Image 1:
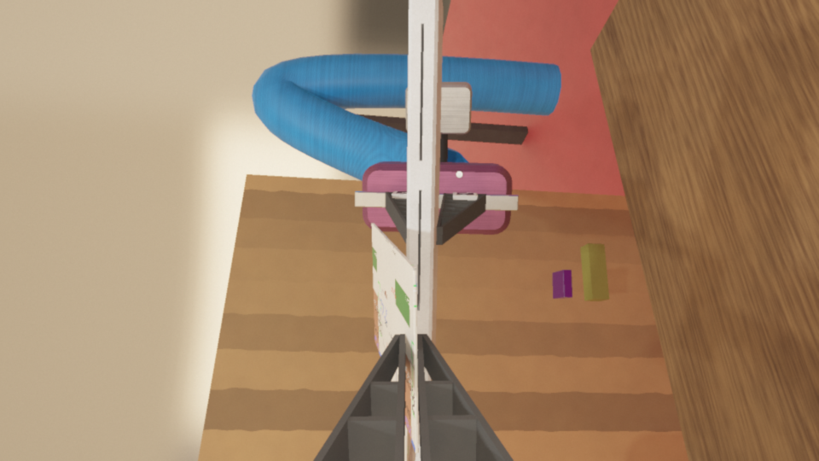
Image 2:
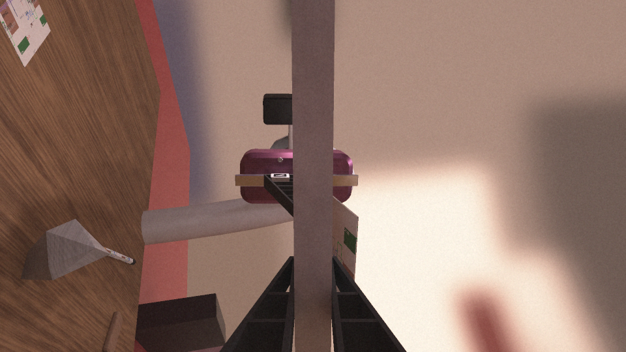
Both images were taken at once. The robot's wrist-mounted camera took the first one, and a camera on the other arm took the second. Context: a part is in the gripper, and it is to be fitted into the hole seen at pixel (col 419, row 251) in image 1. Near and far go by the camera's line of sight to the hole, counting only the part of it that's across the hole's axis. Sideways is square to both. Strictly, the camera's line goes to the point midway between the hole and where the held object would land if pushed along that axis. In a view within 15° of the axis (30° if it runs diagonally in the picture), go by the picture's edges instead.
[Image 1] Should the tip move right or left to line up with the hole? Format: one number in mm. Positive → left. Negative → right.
-12.5
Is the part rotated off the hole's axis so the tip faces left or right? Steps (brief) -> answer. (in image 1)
Tip at [374, 283]
50 mm back along its center line: [393, 320]
If it were straight, that would be at [350, 327]
The difference has a component of 36.9 px right
At about 2.89 px/mm, that's 36.9 / 2.89 = 12.8 mm
Its rear end leans asin(12.8 / 50) = 15° that way, so its tip points left
Answer: Left
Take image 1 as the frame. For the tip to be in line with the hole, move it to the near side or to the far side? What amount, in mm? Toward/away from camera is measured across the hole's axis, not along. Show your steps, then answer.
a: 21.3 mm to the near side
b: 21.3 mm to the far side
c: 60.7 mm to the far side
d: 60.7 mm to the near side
Image 1: tip at [374, 283], hole at [419, 251]
Image 2: tip at [354, 270], hole at [313, 242]
Let g be the gap along the axis, d the offset away from image 1's camera, and s the offset to the right in image 1
s ≈ -12.5 mm
In image 1 it looks 19.4 mm out along the axis: 0.25 g + 0.96 d + 0.11 s = 19.4
In image 2 it looks -13.3 mm out along the axis: 0.37 g - 0.86 d - 0.36 s = -13.3
Solving: g = 1.4 mm, d = 21.3 mm
Answer: a
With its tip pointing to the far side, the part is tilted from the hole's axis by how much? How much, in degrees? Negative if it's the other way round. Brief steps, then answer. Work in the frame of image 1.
Tip at [374, 283]
50 mm back along its center line: [393, 320]
If it were straight, that would be at [350, 327]
The difference has a component of 21.3 px to the near side
At about 2.69 px/mm, that's 21.3 / 2.69 = 7.9 mm
Its rear end leans asin(7.9 / 50) = 9° that way, so its tip points to the far side
Answer: 9
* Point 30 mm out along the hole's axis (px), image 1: [413, 270]
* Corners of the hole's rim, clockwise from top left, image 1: [418, 192], [421, 192], [419, 308], [417, 308]
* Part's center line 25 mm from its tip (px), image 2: [336, 248]
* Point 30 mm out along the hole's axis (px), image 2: [313, 221]
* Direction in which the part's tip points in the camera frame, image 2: [0.30, 0.24, -0.92]
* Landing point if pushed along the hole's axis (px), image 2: [355, 271]
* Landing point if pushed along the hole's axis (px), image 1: [374, 282]
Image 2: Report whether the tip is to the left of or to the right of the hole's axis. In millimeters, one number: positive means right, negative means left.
17.6
